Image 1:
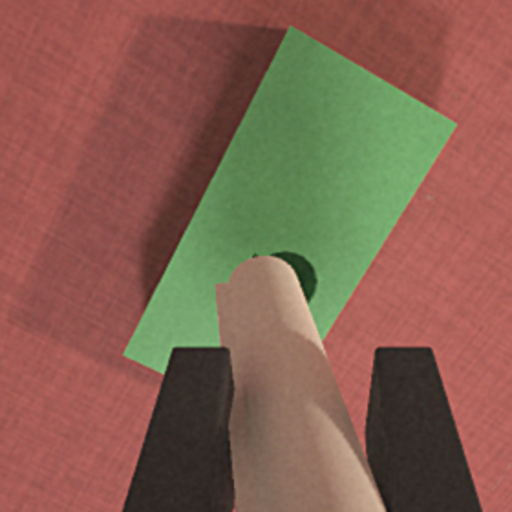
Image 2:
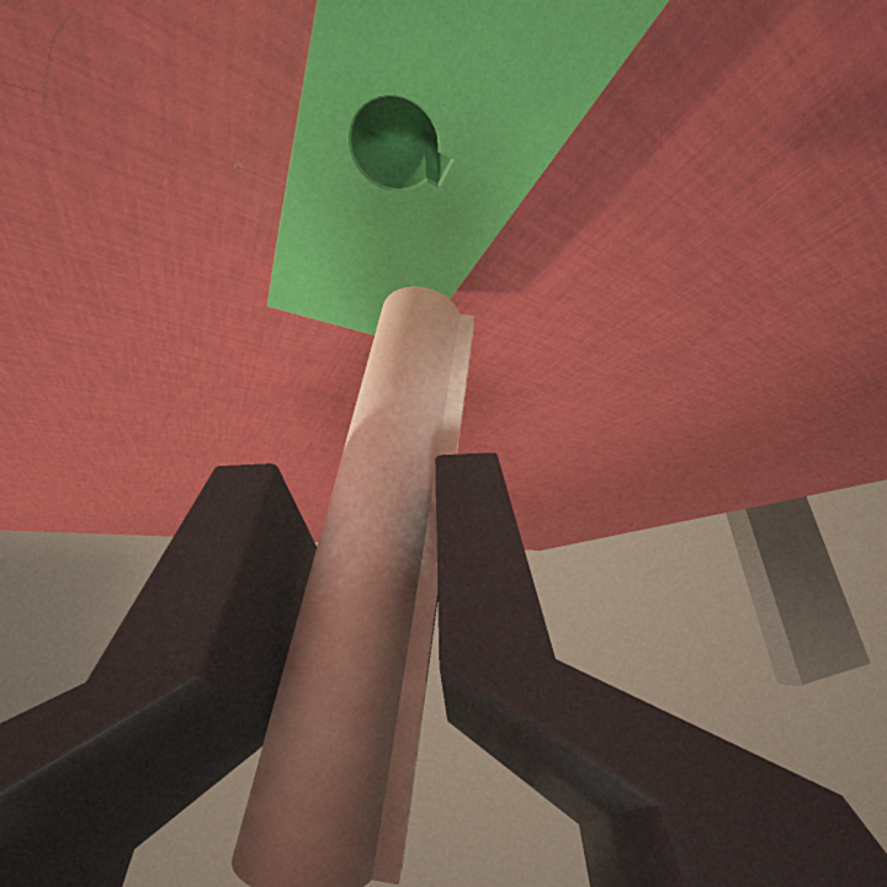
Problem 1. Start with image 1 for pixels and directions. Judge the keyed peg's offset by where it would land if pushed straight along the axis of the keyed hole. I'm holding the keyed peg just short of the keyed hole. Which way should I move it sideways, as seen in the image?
Right.
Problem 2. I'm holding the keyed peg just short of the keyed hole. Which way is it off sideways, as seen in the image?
Left.
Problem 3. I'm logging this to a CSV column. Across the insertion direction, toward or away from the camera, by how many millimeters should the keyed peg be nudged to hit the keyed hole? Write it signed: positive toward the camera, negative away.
-10
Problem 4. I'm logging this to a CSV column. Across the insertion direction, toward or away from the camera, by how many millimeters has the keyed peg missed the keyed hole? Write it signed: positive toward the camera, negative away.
10
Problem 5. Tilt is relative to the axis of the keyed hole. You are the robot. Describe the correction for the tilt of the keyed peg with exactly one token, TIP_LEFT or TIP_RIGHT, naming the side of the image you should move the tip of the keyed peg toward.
TIP_RIGHT
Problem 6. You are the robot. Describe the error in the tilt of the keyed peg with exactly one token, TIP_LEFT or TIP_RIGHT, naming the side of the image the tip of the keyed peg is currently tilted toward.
TIP_LEFT
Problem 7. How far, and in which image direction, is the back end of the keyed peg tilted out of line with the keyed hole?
10° to the right
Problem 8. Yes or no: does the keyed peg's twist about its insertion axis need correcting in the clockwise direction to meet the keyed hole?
Yes
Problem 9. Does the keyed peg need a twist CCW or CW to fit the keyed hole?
It needs a 29° twist CW.
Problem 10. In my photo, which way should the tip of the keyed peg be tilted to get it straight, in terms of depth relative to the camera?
Away from the camera
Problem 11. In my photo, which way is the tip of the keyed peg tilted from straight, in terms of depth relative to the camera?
Toward the camera
